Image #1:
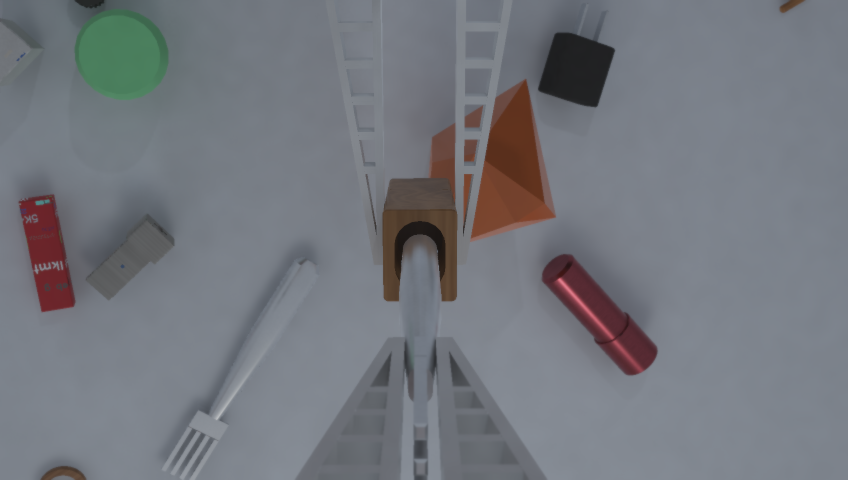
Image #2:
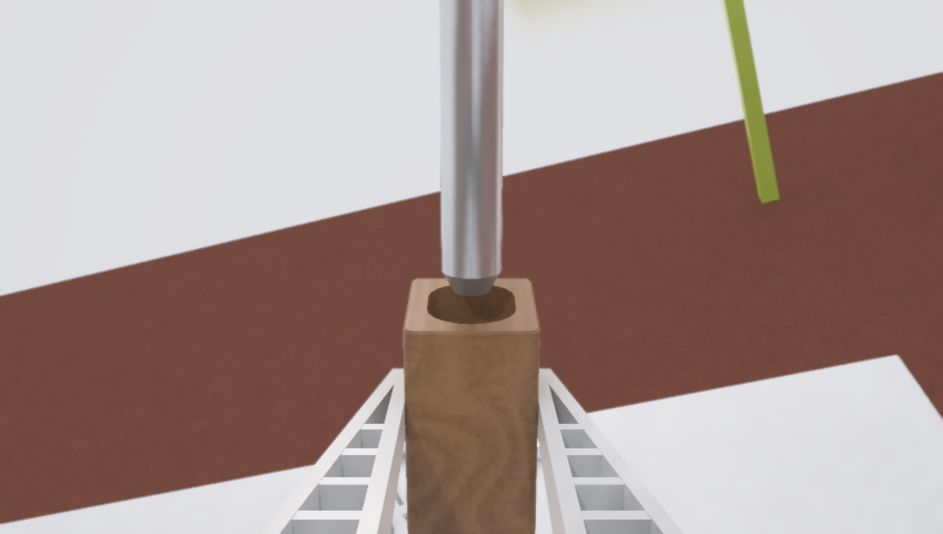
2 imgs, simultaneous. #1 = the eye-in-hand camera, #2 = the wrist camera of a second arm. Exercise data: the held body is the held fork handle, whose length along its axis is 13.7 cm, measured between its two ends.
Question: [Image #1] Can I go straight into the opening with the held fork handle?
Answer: Yes. It's lined up and straight, so slide it straight in.

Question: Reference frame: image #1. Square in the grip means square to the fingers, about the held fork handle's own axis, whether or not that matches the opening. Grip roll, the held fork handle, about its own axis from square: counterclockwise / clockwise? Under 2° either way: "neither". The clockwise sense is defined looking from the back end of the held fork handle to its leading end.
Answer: neither
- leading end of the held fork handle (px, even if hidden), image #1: (420, 258)
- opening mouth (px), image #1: (420, 256)
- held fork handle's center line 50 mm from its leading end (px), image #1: (420, 308)
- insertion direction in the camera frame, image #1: [-0.01, -0.21, 0.98]
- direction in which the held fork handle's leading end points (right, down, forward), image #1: [-0.01, -0.21, 0.98]
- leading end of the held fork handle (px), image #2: (471, 287)
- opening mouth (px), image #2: (471, 302)
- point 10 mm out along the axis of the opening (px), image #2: (471, 245)
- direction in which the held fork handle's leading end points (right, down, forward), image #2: [0.00, 0.96, 0.29]
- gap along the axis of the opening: 2.8 mm
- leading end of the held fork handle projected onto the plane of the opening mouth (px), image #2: (471, 302)
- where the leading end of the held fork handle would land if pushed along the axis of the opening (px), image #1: (420, 256)
